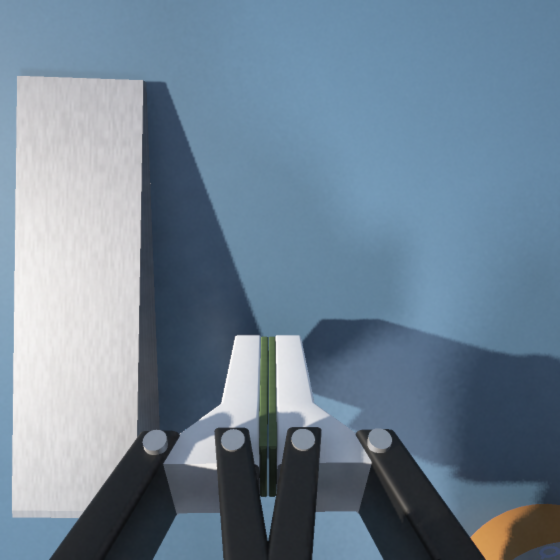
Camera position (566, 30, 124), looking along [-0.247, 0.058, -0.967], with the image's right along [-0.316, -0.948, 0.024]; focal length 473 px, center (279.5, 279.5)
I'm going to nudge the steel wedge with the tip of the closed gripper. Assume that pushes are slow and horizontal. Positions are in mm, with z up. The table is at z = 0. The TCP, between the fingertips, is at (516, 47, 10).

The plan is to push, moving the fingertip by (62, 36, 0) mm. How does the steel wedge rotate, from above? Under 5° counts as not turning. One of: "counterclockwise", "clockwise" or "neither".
counterclockwise

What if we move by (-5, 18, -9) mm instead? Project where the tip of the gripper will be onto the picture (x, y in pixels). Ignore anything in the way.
(215, 382)

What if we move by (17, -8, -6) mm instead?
(276, 288)
